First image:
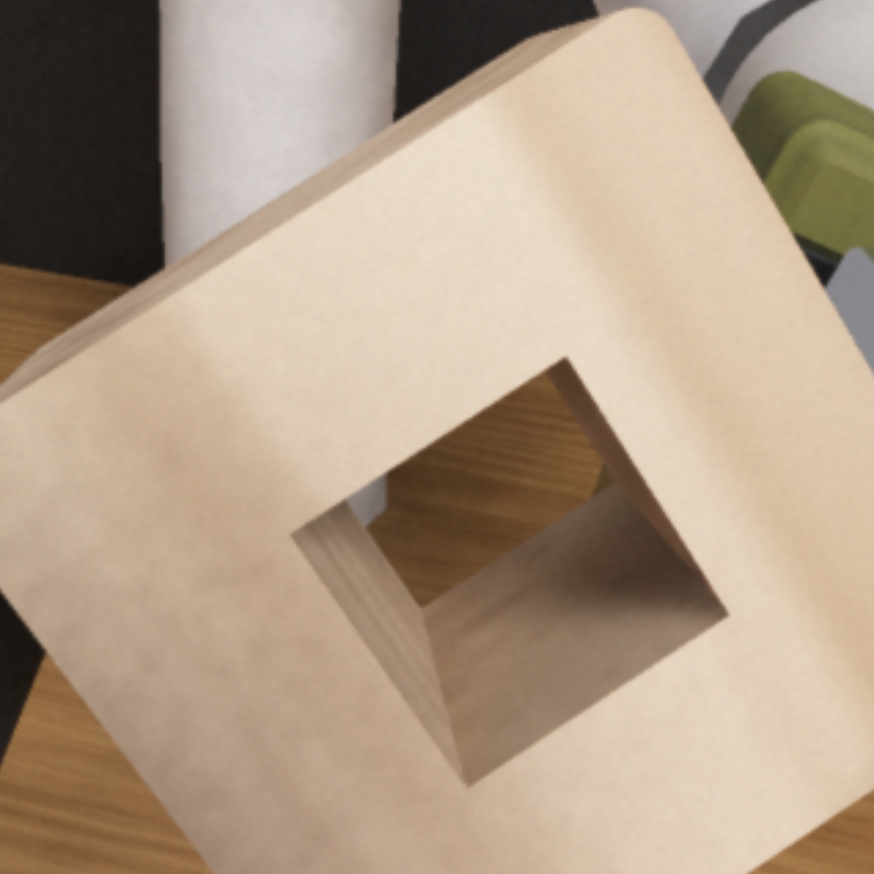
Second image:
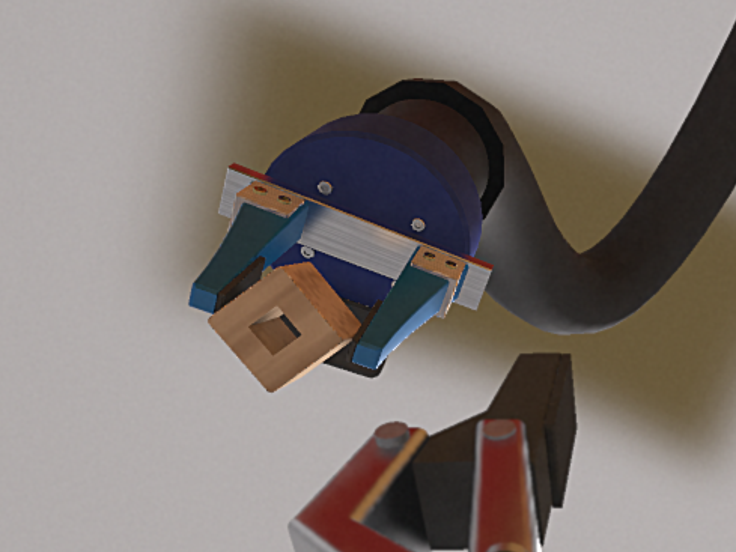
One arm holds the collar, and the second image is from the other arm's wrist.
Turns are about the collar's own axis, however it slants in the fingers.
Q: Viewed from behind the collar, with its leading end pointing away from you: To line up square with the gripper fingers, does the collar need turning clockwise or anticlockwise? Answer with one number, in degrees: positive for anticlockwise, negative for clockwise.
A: -32
